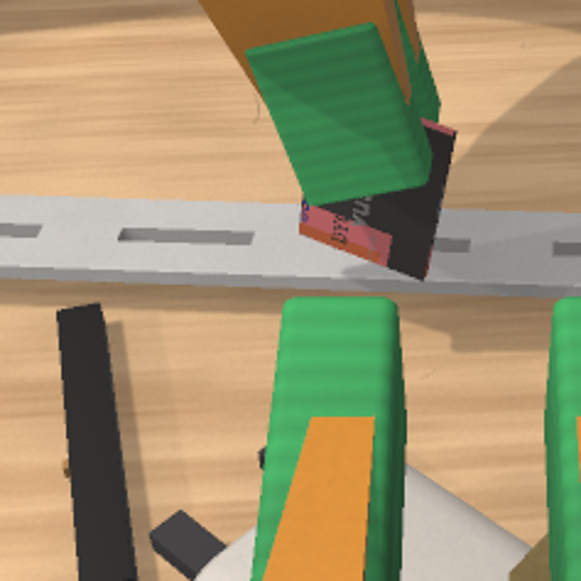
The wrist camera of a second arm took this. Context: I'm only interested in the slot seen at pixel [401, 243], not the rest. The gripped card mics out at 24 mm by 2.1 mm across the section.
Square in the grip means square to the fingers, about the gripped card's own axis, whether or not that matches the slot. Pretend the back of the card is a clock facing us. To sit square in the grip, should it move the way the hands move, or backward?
It should move backward, 15.2°.

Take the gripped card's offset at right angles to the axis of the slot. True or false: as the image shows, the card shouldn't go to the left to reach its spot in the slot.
True

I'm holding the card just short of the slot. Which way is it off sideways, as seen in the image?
Left.

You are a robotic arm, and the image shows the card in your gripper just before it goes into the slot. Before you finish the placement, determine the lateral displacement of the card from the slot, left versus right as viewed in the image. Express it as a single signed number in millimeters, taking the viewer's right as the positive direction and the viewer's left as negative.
-7.3 mm

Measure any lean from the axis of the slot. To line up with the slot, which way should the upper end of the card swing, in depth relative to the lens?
Away from the lens

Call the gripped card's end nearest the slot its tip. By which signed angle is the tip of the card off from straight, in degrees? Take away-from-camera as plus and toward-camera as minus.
+4.4°

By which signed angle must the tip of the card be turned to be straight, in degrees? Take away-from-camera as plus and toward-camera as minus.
-4.4°

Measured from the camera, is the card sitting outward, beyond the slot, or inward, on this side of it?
Inward

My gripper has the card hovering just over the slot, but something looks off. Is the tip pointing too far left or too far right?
Too far left.

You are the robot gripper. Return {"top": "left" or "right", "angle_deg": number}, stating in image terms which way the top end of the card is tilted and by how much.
{"top": "right", "angle_deg": 10.2}

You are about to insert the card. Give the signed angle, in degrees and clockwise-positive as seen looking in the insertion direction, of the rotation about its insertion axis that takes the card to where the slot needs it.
-15.8°

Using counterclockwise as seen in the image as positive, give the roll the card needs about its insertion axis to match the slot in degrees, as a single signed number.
15.8

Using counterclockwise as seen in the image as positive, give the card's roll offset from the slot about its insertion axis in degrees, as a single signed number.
-15.8
